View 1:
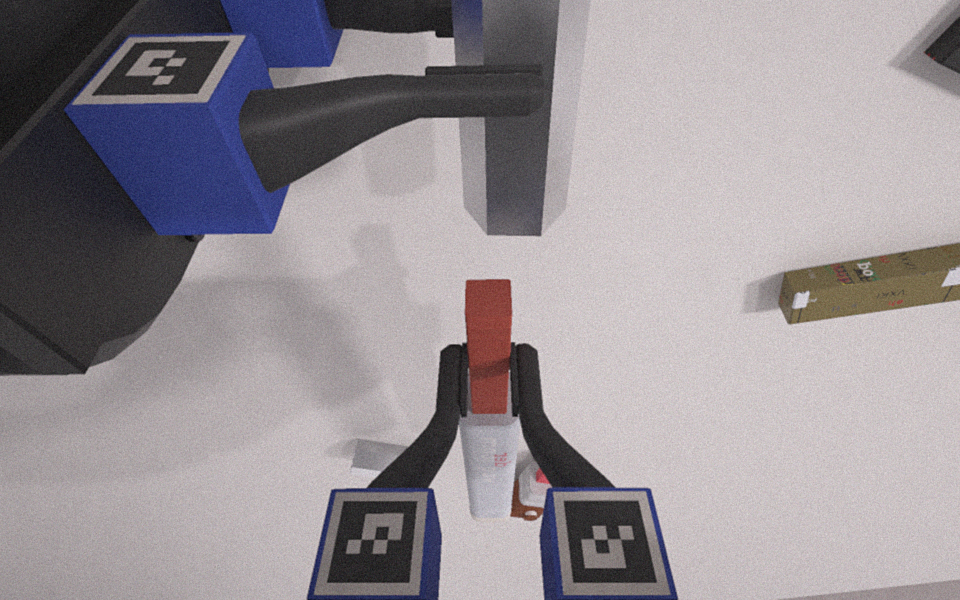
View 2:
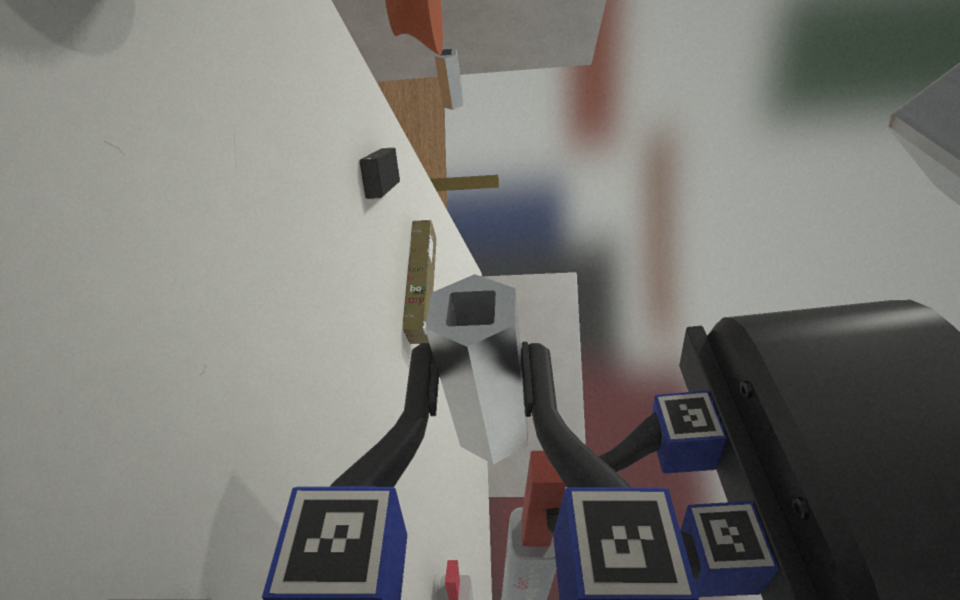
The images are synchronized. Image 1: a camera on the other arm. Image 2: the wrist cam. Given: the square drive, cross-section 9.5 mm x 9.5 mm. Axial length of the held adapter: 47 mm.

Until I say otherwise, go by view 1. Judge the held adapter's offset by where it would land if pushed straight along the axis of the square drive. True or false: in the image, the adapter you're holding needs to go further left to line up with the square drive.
True

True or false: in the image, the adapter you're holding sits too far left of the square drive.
False

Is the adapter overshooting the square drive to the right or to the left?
right

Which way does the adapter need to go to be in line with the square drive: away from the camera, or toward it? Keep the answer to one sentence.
It needs to go toward the camera.

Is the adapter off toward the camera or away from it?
away

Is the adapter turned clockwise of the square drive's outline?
Yes.

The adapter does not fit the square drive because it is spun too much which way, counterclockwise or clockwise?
clockwise

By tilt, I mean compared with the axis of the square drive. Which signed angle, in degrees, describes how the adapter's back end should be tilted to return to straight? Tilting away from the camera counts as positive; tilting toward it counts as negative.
-7°

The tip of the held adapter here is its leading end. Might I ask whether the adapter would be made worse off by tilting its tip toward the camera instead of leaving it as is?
Yes
